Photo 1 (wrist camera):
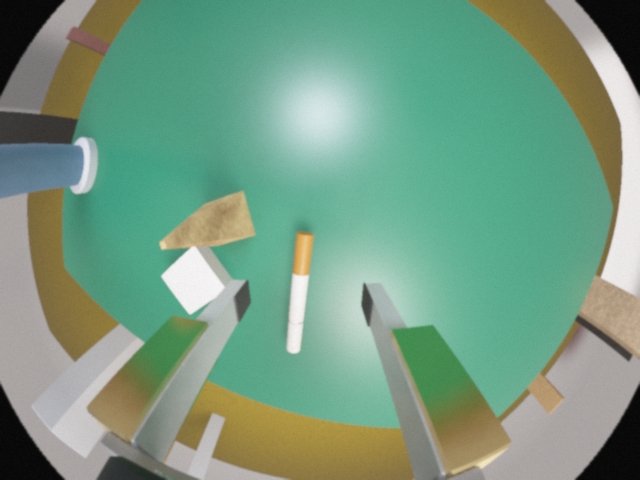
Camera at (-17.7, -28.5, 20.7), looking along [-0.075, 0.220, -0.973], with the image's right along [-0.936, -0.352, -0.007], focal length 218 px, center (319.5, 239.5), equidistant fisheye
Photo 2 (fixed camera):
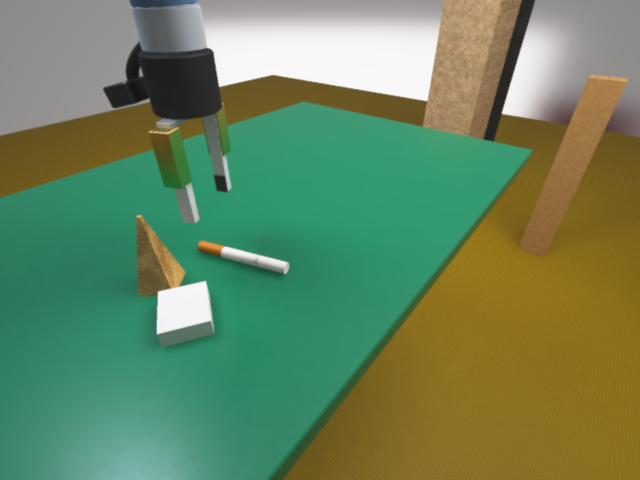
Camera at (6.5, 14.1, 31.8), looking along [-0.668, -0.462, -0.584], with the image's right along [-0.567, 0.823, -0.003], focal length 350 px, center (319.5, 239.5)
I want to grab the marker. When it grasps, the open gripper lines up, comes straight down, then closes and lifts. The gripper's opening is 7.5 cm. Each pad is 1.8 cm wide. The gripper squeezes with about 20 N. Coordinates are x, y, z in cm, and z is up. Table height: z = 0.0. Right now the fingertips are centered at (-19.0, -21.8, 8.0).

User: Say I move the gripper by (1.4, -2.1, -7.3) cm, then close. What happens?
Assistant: It's held firmly, and lifts cleanly.

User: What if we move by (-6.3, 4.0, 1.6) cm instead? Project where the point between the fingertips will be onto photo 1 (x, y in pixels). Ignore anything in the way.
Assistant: (367, 371)

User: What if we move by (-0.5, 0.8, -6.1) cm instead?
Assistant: (312, 272)

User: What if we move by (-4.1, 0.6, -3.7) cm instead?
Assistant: (351, 294)

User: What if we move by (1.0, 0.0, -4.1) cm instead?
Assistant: (297, 266)
